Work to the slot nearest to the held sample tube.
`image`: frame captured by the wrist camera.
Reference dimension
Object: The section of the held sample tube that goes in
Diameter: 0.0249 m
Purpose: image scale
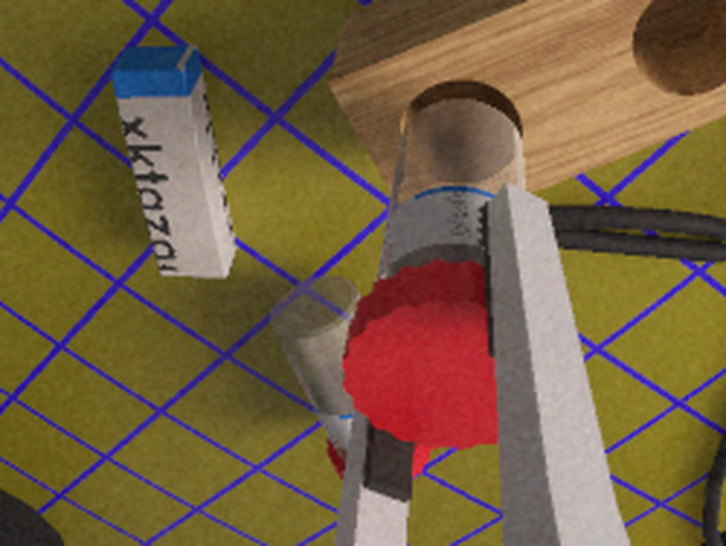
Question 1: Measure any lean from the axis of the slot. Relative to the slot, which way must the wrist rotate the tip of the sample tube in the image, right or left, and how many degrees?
Left, 2 degrees

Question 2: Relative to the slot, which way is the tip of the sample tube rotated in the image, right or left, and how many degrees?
Right, 2 degrees

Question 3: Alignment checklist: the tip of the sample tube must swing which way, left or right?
left
